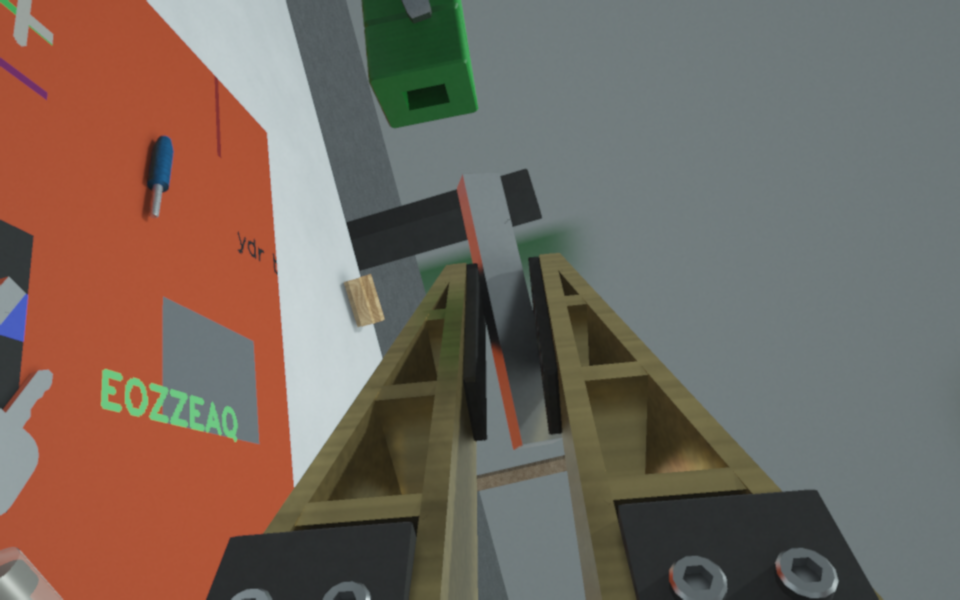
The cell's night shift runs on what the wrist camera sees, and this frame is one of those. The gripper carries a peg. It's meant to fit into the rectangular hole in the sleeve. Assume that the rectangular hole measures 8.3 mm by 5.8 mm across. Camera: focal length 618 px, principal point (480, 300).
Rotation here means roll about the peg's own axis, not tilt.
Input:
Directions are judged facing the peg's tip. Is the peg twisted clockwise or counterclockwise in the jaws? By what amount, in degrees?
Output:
21 degrees counterclockwise
